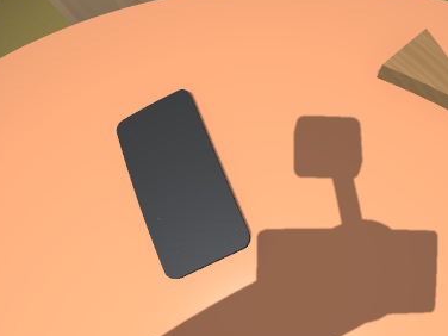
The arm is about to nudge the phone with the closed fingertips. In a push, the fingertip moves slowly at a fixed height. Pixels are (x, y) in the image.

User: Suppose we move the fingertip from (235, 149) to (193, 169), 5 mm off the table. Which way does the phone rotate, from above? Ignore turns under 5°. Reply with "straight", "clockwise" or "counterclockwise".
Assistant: straight
